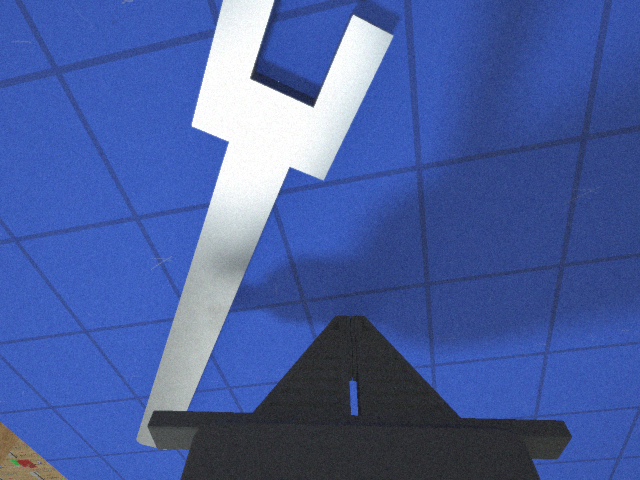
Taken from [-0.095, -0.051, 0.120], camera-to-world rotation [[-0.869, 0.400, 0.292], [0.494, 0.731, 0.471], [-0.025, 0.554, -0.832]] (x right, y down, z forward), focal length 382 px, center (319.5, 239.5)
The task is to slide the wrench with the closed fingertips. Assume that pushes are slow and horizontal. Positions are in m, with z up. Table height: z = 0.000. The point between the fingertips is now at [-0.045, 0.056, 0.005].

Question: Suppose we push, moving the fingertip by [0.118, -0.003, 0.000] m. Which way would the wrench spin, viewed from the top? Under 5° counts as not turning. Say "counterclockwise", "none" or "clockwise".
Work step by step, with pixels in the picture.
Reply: The push goes from [349, 321] to [138, 396].
In the picture, it goes mostly left.
The center of mass is at [213, 281].
The push's line passes below the center of mass.
Pushing left, below the center of mass, turns it clockwise.
Answer: clockwise
